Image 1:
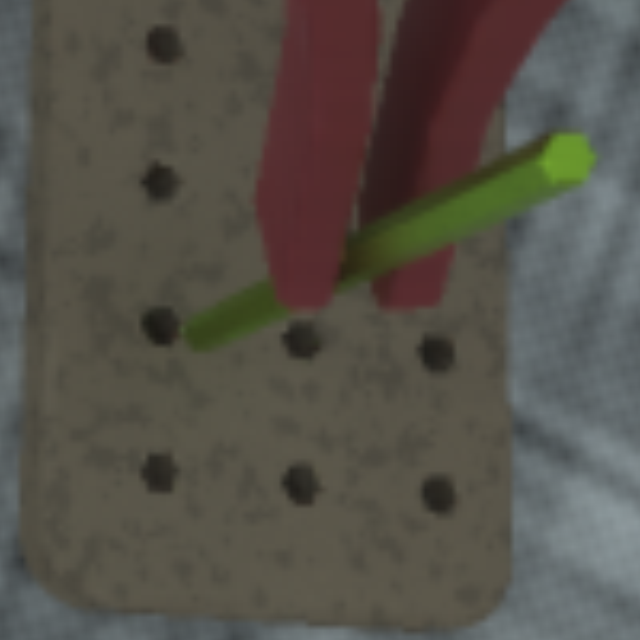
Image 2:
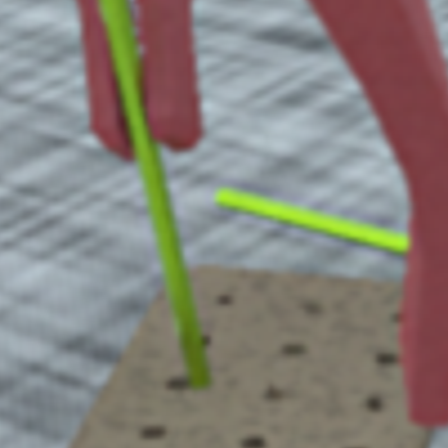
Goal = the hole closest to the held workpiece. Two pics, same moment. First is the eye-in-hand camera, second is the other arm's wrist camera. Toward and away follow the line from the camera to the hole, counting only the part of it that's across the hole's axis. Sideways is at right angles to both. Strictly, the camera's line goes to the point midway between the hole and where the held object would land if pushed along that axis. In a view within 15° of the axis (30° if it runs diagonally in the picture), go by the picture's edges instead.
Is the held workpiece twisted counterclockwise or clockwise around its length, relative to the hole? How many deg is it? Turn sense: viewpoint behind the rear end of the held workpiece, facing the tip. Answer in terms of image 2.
Can't tell exactly from this view: somewhere between 16 degrees clockwise and 26 degrees counterclockwise. A closer look or another angle would help.

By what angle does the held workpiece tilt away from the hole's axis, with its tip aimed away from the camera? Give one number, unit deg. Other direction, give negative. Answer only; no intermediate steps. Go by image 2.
1
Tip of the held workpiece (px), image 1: (199, 334)
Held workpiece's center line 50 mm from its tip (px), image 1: (407, 234)
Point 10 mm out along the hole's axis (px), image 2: (176, 319)

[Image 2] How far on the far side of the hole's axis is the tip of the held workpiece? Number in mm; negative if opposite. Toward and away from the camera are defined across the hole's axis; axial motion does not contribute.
-1
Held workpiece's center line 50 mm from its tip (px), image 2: (122, 42)
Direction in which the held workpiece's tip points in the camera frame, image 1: [-0.09, 0.13, 0.99]

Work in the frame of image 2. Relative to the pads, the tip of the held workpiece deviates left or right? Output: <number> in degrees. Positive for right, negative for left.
-5
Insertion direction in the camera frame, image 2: [0.02, 0.85, 0.53]

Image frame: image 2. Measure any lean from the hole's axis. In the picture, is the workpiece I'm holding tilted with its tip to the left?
No

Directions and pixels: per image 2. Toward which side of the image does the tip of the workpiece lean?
Right
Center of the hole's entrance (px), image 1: (161, 325)
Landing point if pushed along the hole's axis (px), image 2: (201, 388)
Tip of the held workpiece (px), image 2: (201, 385)
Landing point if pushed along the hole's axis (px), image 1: (197, 335)
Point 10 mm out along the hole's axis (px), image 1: (211, 302)
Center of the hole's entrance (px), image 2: (178, 383)
